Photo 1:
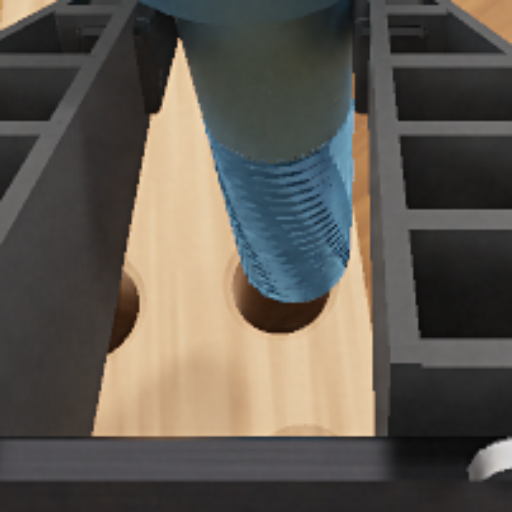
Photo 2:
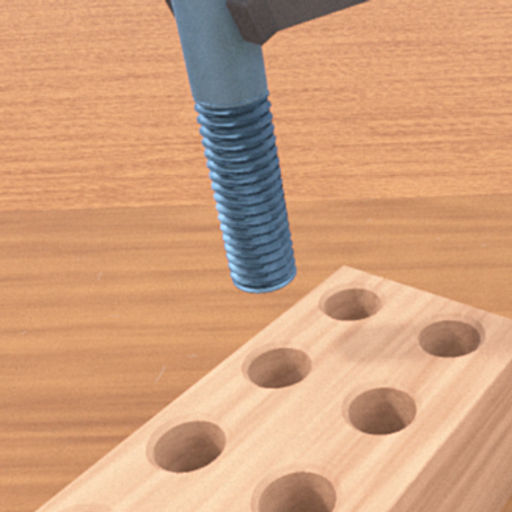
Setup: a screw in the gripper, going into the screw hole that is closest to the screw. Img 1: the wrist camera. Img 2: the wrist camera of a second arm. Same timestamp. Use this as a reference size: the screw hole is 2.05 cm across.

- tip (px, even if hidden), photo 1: (296, 249)
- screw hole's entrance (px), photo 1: (281, 281)
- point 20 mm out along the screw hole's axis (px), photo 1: (275, 246)
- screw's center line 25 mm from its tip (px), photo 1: (288, 193)
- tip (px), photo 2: (264, 276)
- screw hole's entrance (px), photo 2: (279, 363)
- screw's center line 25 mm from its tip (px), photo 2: (250, 202)
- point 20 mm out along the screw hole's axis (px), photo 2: (269, 312)
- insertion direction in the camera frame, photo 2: [0.05, 0.81, 0.59]
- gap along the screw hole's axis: 29.3 mm
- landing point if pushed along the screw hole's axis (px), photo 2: (278, 352)
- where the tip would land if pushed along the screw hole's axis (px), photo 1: (302, 299)
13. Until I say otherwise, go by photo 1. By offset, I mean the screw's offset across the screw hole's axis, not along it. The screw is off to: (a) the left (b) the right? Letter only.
b
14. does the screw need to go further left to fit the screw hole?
yes
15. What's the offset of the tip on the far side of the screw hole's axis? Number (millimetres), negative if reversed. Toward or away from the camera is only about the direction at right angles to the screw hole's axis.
-4.6
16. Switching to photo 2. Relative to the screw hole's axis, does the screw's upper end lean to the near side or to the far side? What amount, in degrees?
0°
